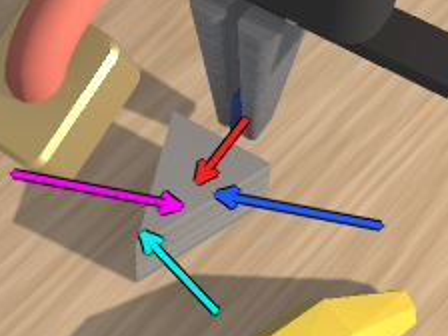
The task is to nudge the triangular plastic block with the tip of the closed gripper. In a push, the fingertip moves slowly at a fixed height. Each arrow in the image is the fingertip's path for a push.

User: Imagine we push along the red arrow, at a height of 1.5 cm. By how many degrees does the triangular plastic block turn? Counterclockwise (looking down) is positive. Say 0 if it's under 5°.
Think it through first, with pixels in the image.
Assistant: The push goes from (245, 120) to (198, 180).
In the image, it goes mostly down.
The center of mass is at (193, 191).
The push's line passes through the center of mass.
Pushing down, through the center of mass, slides it with almost no turn.
Answer: 0
